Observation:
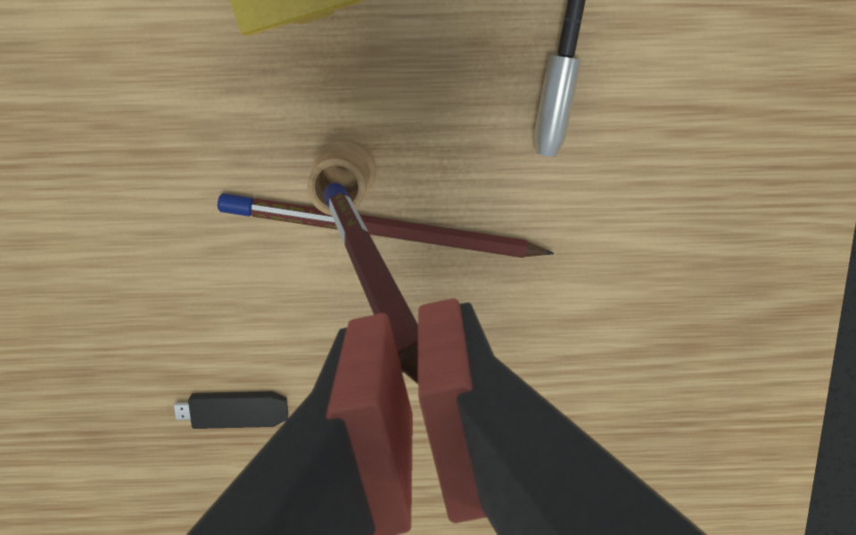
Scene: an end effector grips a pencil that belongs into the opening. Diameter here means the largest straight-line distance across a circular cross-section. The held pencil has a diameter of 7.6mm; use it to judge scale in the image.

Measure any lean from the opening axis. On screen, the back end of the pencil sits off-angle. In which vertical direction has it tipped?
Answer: Down

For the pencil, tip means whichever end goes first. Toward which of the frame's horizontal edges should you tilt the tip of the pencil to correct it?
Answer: Toward the bottom edge

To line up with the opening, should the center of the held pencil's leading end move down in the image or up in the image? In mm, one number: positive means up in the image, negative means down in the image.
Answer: 0.4

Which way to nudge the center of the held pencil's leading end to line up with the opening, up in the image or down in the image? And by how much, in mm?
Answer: 0.4 mm up
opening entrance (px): (336, 187)
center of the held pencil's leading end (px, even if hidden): (334, 192)
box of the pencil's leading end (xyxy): [326, 184, 342, 200]
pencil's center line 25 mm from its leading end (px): (344, 213)
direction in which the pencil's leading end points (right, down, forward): [-0.24, -0.35, 0.91]
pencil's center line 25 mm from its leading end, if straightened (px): (325, 210)
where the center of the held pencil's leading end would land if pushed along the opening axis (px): (336, 188)
